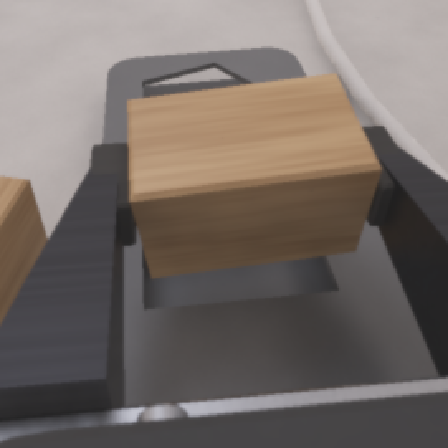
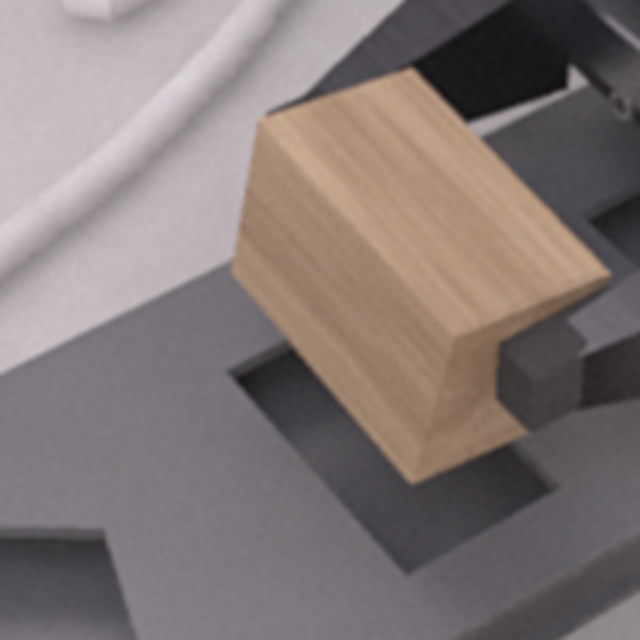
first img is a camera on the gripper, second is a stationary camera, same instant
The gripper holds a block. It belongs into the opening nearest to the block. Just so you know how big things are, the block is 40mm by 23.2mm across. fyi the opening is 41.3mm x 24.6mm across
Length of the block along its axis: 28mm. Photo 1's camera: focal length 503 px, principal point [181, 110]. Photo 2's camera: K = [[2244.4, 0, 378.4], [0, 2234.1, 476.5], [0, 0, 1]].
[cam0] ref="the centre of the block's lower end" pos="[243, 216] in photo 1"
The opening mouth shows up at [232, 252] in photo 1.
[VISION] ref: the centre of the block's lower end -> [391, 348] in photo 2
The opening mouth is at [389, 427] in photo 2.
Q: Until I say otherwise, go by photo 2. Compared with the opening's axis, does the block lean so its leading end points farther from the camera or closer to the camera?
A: closer

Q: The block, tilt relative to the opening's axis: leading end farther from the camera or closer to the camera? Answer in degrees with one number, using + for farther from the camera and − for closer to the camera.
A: -3

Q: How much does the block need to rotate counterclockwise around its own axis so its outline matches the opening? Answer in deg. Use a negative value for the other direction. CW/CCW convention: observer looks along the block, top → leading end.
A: 0

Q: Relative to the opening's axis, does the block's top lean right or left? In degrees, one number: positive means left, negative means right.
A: -9

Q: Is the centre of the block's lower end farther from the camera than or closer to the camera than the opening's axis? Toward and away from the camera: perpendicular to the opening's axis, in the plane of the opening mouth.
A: farther

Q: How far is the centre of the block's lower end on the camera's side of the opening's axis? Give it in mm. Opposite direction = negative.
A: -2.2
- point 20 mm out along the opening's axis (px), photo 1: [234, 189]
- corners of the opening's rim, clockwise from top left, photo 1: [141, 219], [306, 204], [339, 290], [143, 309]
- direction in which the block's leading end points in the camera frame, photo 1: [0.09, 0.70, 0.71]
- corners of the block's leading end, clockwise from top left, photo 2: [238, 278], [373, 228], [548, 421], [411, 481]
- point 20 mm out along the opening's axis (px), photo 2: [392, 326]
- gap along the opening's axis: 13.3 mm
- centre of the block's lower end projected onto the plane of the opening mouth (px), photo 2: [390, 415]
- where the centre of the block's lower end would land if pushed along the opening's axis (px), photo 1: [241, 256]

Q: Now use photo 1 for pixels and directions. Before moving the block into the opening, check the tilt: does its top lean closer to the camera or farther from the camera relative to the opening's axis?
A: closer
